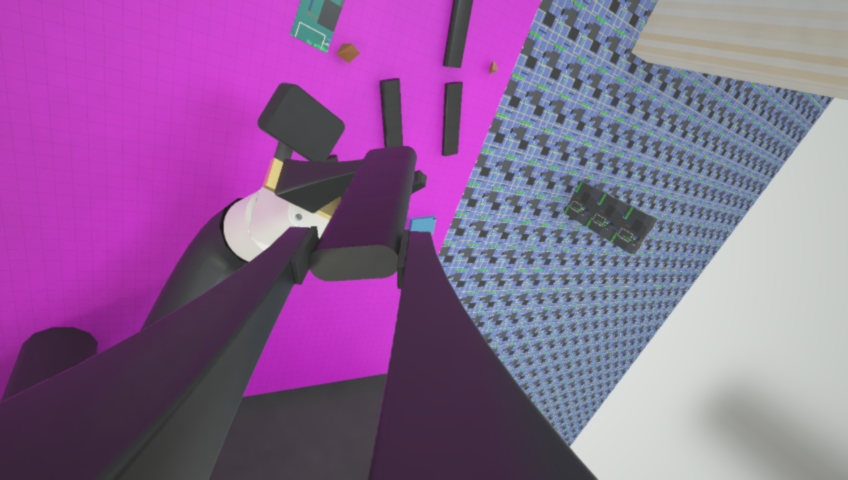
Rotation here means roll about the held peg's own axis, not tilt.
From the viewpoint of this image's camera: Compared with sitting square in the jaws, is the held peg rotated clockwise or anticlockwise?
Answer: Anticlockwise

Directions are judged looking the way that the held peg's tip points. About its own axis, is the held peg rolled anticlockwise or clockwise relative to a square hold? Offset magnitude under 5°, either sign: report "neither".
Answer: Anticlockwise

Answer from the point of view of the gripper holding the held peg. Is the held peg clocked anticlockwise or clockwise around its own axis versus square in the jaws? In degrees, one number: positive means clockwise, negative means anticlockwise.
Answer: -7
